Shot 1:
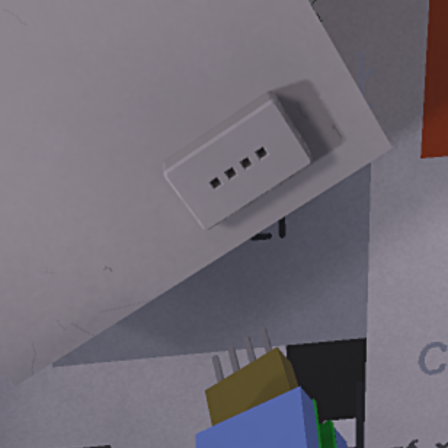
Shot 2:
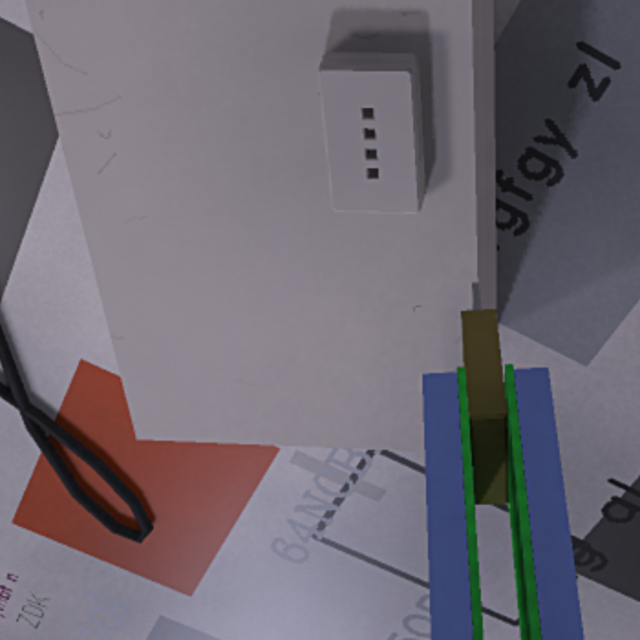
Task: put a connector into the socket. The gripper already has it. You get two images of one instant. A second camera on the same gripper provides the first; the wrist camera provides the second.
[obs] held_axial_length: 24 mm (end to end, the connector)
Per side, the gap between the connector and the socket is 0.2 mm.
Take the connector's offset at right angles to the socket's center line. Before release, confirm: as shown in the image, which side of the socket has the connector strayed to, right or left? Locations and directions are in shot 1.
Left
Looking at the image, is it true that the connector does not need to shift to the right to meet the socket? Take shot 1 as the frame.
No
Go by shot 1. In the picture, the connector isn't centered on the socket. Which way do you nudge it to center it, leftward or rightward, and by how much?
Rightward, 4.5 mm
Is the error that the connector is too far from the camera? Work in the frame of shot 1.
Yes
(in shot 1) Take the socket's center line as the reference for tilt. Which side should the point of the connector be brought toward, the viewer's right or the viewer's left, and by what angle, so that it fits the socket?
The viewer's right, 3°
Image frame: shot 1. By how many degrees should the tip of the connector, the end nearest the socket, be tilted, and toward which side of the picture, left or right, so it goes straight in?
3° to the right
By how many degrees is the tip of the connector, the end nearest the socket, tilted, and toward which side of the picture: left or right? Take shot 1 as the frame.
3° to the left
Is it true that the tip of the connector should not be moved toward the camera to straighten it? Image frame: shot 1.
Yes
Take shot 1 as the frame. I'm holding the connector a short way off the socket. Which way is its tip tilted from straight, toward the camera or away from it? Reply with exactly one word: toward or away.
toward
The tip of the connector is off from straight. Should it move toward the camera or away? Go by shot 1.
away
